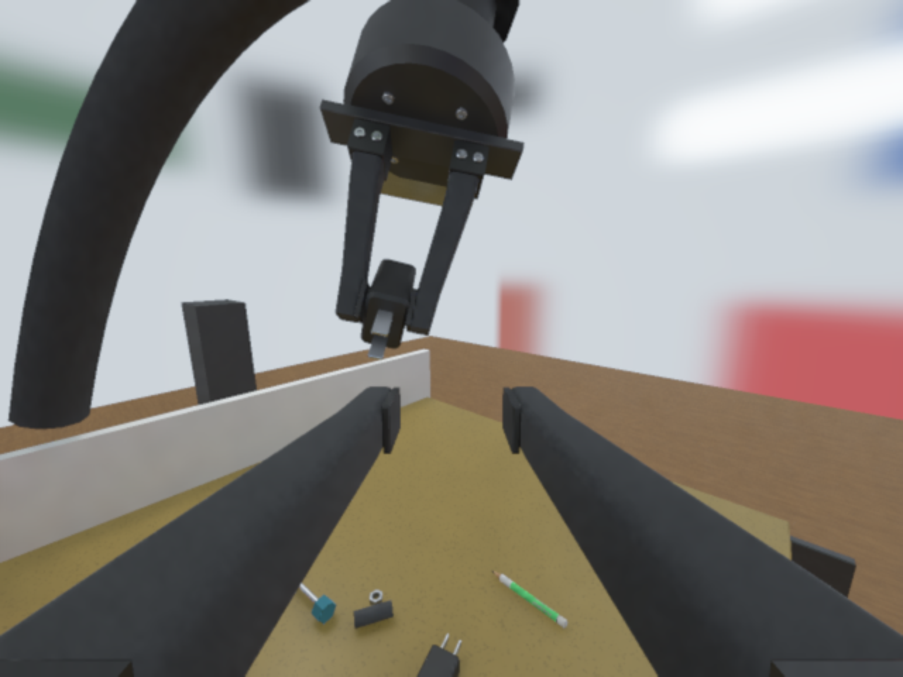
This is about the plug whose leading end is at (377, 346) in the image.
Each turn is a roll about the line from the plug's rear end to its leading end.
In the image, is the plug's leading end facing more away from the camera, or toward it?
toward
